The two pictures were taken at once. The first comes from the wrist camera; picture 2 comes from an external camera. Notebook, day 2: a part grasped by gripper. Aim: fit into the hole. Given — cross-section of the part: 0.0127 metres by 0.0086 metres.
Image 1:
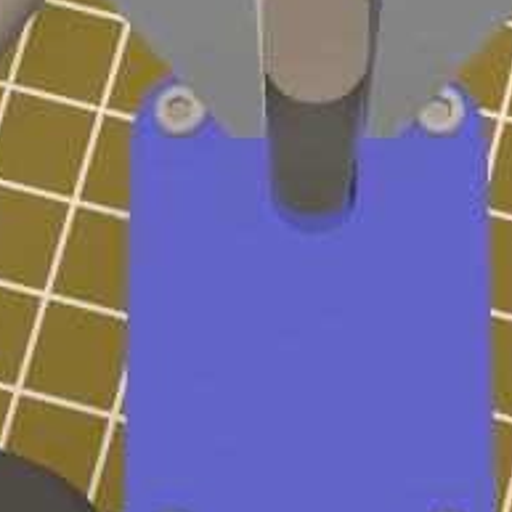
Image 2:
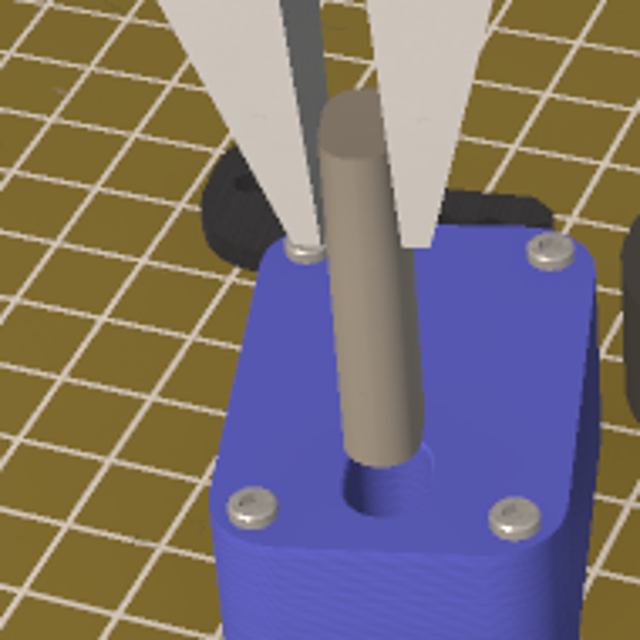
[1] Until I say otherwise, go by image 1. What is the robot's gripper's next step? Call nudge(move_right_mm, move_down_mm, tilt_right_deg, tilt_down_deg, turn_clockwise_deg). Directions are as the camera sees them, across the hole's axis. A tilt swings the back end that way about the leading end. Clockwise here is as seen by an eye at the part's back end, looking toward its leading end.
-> nudge(0.1, 0.2, 0, 0, 0)
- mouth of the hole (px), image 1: (311, 175)
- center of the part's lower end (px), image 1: (311, 157)
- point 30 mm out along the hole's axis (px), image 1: (314, 98)
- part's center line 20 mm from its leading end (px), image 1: (313, 105)
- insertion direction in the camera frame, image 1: [0.00, 0.17, 0.99]
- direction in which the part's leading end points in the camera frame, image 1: [0.00, 0.17, 0.99]
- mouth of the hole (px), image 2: (387, 475)
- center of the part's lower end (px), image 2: (384, 429)
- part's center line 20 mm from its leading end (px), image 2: (373, 290)
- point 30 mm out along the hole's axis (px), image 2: (371, 267)
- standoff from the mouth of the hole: 7.0 mm
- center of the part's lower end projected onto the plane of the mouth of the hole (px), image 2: (388, 476)
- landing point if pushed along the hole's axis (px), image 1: (311, 173)
